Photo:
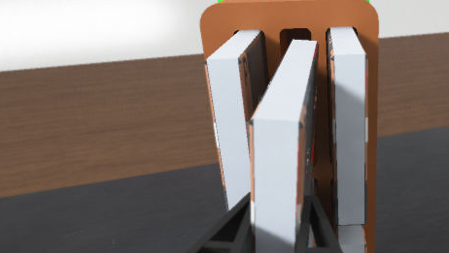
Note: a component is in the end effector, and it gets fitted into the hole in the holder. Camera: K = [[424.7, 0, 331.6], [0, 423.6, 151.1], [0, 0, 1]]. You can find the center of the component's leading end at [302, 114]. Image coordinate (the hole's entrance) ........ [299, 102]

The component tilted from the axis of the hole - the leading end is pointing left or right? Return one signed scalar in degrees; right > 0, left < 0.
2.0
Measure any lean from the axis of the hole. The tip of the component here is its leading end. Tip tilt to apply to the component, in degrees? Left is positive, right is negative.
+2.0°
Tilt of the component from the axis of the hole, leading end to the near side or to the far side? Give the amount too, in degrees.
1.4 degrees to the near side
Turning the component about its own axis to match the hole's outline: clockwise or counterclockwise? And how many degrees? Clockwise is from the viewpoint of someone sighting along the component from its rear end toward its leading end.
5.2 degrees counterclockwise
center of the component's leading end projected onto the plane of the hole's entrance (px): [303, 106]
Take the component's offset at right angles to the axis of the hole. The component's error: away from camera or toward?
Away from the camera.
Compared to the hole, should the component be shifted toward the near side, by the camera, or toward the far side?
Toward the near side, 1.7 mm.
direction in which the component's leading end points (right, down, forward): [0.01, -0.43, 0.90]
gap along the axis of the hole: 10.5 mm
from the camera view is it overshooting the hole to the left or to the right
to the right
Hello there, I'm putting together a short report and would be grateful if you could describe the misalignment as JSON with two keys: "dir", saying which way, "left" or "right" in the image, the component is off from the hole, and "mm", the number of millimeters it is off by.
{"dir": "right", "mm": 1.7}
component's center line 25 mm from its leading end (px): [297, 139]
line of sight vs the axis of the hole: 17.8 degrees
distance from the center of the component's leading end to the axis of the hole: 2.4 mm
